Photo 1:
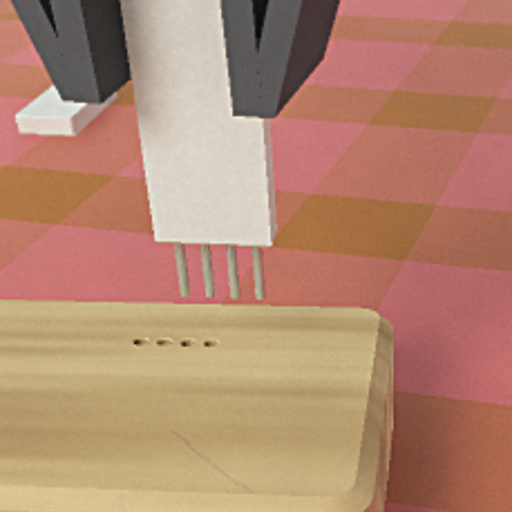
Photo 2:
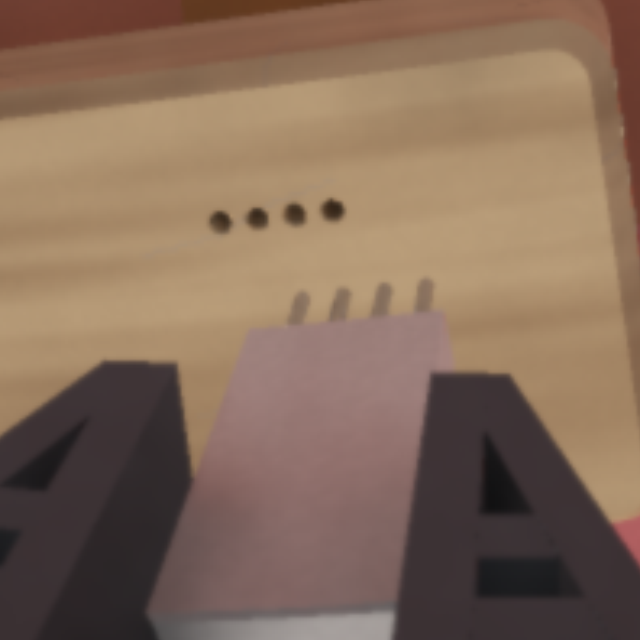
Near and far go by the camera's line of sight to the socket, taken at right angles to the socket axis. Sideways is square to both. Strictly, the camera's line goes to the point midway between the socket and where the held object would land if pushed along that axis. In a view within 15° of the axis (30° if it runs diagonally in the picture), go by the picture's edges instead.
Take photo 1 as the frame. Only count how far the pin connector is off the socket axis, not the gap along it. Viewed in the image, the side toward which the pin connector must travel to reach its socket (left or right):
Left
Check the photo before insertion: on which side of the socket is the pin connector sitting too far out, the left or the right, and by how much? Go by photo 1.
The right, 5.4 mm
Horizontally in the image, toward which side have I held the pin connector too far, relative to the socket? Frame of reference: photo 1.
The right.
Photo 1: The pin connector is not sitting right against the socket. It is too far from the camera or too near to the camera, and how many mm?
Too near to the camera, by 4.3 mm.
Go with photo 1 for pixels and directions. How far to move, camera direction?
4.3 mm away from the camera.
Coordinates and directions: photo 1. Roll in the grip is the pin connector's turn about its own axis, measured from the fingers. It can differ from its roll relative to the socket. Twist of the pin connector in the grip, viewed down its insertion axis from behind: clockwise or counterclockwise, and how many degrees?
Counterclockwise 8°
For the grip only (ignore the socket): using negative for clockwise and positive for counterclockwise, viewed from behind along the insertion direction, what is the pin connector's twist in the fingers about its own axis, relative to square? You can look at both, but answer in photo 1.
8°
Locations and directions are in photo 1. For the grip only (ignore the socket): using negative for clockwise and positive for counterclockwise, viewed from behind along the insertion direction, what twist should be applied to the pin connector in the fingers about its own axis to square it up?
-8°
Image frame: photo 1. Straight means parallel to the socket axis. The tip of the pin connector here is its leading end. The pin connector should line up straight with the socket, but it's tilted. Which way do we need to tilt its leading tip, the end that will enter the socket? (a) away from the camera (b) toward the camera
b
